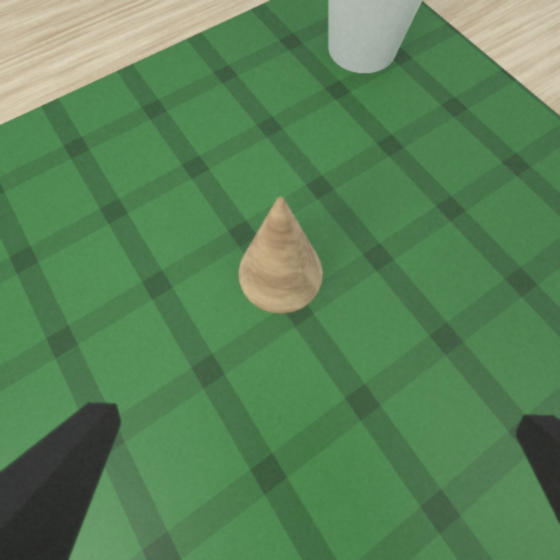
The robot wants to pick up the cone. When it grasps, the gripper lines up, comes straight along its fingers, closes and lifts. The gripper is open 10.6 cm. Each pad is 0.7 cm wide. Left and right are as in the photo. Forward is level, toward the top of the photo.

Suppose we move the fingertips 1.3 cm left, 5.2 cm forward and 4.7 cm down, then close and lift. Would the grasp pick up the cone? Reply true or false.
false

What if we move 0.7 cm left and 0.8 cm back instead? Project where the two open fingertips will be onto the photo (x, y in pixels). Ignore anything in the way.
(85, 444) and (496, 456)

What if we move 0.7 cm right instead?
(145, 412) and (546, 423)
